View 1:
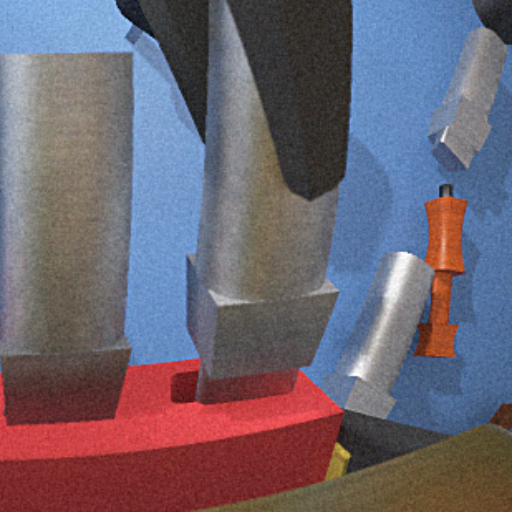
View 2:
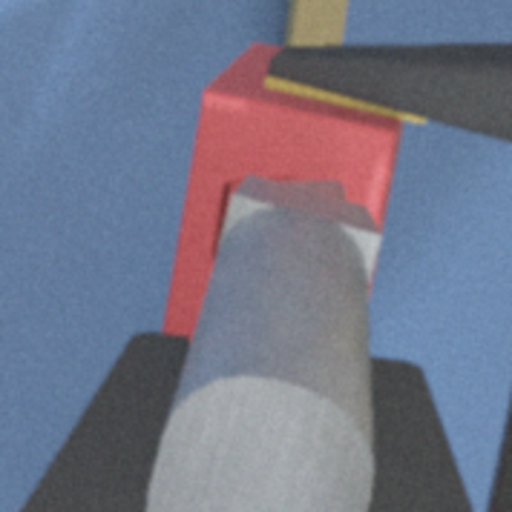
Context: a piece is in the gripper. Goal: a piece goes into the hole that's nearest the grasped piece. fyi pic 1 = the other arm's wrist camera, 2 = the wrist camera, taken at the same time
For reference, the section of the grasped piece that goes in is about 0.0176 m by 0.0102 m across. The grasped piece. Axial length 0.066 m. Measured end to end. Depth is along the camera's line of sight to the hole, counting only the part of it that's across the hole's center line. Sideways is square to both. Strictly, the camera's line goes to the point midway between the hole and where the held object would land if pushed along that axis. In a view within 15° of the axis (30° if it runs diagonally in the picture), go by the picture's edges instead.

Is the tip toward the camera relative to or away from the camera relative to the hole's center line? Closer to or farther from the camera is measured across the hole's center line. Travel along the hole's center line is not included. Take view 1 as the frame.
Toward
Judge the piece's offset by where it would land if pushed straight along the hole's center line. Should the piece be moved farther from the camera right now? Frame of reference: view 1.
Yes
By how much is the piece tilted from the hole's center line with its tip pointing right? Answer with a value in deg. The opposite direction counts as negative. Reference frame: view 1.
-2
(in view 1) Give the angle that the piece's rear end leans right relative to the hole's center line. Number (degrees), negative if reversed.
2
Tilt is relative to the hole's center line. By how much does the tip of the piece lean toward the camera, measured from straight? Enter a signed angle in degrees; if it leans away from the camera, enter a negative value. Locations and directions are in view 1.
-6°
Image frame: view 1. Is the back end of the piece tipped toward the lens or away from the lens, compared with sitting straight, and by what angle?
Toward the lens, 6°
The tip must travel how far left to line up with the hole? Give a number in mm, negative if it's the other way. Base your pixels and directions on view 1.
4.6
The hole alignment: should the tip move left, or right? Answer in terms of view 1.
Left
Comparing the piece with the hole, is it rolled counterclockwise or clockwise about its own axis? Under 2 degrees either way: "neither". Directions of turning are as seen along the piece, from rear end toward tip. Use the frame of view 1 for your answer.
Clockwise
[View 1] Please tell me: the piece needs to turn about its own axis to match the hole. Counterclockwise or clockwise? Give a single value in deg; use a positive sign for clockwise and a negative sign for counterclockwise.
-4
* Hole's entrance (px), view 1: (212, 383)
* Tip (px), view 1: (238, 383)
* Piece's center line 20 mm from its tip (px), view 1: (258, 280)
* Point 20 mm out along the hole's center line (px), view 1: (225, 280)
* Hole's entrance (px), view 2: (254, 230)
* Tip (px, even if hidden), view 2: (294, 230)
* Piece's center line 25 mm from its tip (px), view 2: (284, 303)
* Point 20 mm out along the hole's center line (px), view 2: (224, 280)
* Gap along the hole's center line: 2.6 mm
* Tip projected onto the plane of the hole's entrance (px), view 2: (297, 224)
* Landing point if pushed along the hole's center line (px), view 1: (236, 396)
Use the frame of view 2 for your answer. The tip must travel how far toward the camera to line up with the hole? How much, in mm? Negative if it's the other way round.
-3.9
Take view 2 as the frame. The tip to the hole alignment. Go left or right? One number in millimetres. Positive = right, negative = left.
-4.8
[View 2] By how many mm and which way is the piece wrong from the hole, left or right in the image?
4.8 mm right
